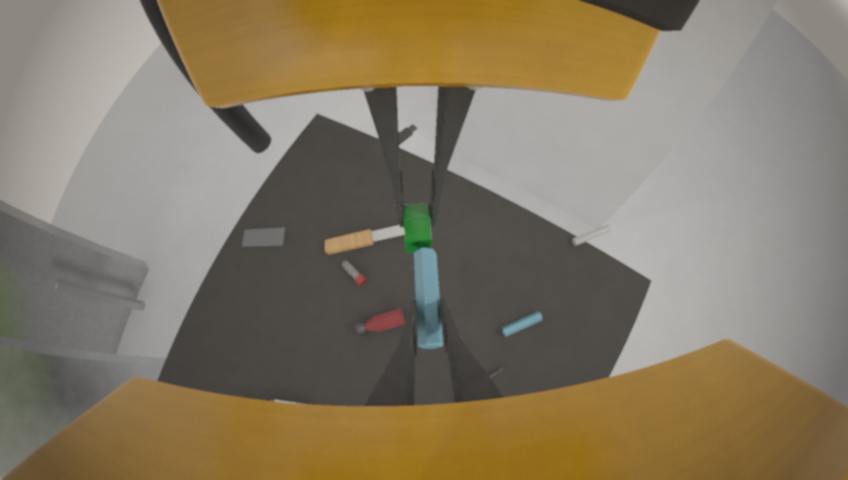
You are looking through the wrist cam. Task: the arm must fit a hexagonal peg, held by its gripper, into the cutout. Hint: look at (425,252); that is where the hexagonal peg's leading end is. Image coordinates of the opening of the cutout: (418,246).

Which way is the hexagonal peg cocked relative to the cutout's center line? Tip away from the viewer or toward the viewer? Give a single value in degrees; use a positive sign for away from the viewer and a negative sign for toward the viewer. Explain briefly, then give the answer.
If it were straight, the hexagonal peg would be seen about 67° from end-on
It's seen about 63° from end-on
Its back end leans 67 - 63 = 4° toward the viewer, so its tip points away from the viewer
Final answer: 4
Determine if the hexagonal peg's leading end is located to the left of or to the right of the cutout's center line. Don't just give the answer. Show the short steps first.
Tip at (425,252), cutout at (418,246)
Gap along the axis ≈ 5.7 mm
Pushed straight in, it lands at (424,242)
Its miss has a component of 6.0 px to the right
Scale that way ≈ 1.74 px/mm
Offset = 6.0 / 1.74 = 3.4 mm
Final answer: Right
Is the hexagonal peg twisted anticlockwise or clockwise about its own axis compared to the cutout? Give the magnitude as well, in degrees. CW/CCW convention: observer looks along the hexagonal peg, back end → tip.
17° anticlockwise
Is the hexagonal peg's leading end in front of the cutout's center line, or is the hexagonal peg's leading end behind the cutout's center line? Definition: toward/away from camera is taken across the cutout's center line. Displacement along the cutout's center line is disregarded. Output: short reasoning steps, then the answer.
Tip at (425,252), cutout at (418,246)
Gap along the axis ≈ 5.7 mm
Pushed straight in, it lands at (424,242)
Its miss has a component of 3.3 px toward the viewer
Scale that way ≈ 0.71 px/mm
Offset = 3.3 / 0.71 = 4.6 mm
Final answer: In front
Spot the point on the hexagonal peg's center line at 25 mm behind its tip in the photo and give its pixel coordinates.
(427,294)
